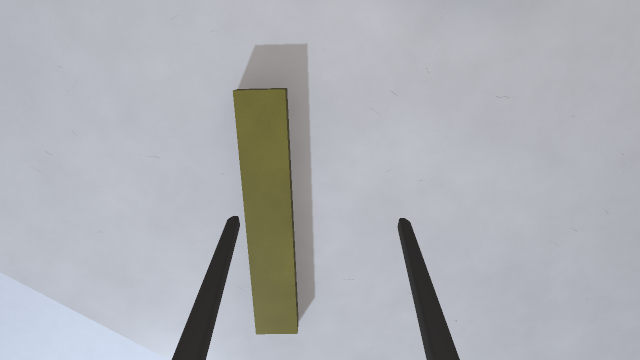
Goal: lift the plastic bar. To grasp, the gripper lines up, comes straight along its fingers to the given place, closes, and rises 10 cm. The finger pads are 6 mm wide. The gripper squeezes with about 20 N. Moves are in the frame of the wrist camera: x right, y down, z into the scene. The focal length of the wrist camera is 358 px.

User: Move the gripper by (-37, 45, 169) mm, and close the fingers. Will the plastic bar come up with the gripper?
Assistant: Yes

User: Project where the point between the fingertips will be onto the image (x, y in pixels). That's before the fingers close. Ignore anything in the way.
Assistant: (272, 254)

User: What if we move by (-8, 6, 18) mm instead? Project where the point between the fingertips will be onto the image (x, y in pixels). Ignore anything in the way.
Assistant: (296, 233)

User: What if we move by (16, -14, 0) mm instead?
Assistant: (372, 177)
